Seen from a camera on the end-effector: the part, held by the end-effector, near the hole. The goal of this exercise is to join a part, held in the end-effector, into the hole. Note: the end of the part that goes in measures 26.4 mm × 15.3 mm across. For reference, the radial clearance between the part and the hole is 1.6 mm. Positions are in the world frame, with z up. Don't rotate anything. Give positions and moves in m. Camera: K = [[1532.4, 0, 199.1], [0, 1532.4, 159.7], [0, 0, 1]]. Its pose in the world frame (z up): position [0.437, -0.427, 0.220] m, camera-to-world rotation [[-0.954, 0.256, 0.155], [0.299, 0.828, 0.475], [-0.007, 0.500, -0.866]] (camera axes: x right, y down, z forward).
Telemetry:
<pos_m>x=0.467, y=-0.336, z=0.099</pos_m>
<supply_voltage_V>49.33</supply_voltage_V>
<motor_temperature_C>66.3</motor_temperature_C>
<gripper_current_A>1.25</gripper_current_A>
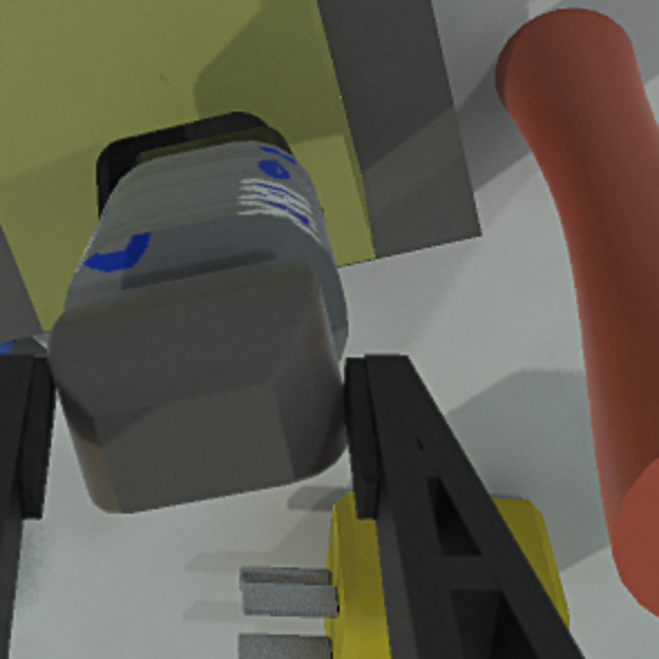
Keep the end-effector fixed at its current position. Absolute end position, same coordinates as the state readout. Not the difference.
x=0.467, y=-0.336, z=0.099
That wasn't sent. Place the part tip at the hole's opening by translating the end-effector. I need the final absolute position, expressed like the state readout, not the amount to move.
x=0.471, y=-0.332, z=0.090
